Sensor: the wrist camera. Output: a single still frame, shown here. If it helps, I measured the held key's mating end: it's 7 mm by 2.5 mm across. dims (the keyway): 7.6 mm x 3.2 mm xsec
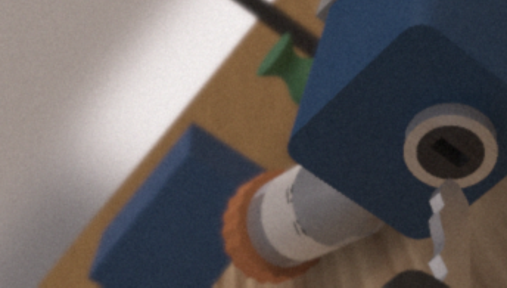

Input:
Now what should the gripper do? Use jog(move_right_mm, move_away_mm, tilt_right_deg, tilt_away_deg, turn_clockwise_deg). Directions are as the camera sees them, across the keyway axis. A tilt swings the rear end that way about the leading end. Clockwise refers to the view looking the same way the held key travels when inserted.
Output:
jog(0.1, 0.1, -1, 0, 0)
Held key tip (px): (448, 184)
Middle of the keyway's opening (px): (450, 152)
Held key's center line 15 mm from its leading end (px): (448, 252)
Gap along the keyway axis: 8.5 mm
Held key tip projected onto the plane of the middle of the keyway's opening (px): (449, 152)
